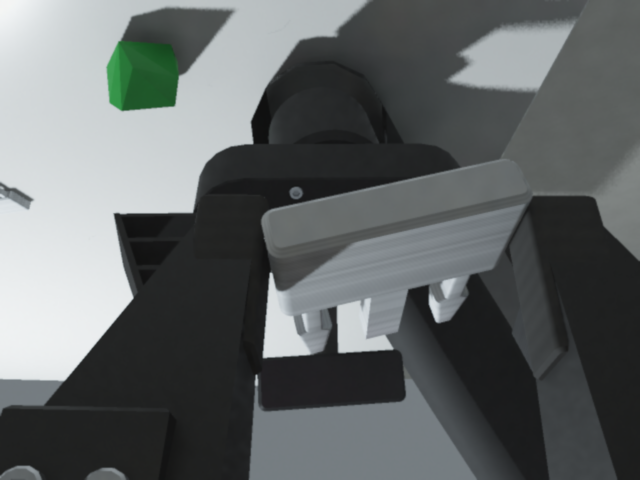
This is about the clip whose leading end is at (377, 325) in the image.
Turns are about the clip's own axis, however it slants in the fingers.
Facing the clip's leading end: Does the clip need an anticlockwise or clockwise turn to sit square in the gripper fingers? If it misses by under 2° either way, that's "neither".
anticlockwise
